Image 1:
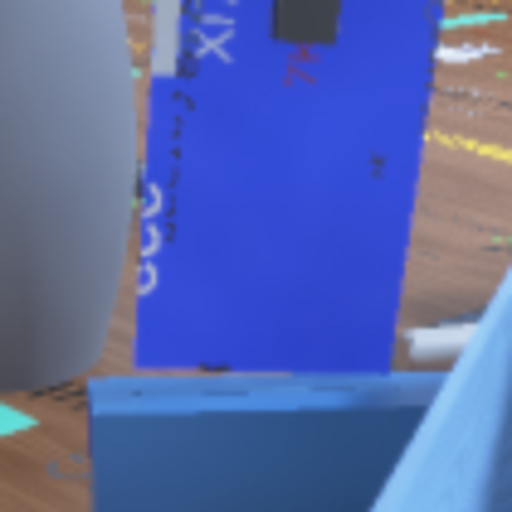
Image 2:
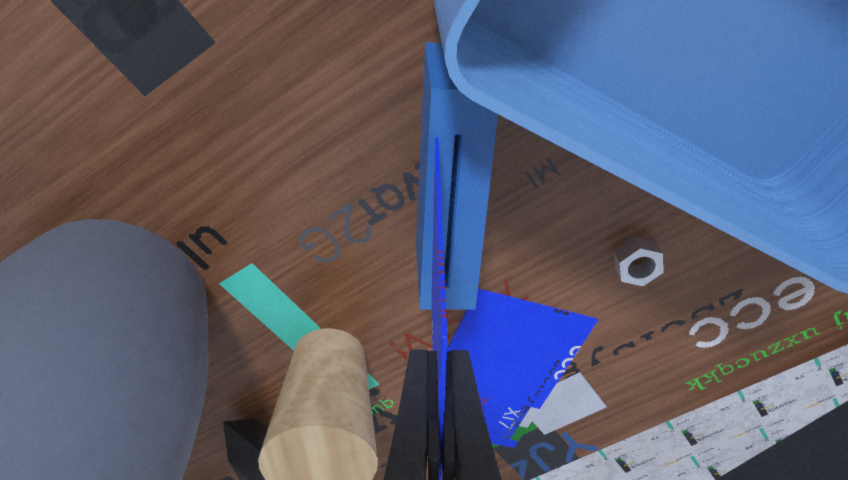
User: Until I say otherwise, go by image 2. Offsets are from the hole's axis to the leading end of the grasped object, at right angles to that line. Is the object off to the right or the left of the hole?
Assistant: It's off to the left.
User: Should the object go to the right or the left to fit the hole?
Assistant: It should go to the right.
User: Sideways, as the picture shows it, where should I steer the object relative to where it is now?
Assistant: Further right
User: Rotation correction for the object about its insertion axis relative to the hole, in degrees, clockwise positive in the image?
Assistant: +2
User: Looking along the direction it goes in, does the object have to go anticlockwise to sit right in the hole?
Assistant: No
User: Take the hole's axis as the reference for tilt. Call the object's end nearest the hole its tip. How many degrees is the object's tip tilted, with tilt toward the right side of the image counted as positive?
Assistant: 2°
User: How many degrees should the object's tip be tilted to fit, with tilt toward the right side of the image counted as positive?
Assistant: -2°
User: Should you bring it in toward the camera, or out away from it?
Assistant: Out away from it
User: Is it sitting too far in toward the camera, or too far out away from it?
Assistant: Too far in toward the camera
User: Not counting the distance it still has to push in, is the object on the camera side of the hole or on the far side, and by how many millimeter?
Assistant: On the camera side, 0.8 mm.
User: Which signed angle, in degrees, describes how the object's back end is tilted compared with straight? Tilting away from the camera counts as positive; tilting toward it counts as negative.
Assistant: -4°
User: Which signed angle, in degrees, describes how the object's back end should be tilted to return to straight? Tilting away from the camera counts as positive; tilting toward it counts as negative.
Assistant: +4°
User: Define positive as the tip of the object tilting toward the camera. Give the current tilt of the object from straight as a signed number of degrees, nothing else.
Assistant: -4
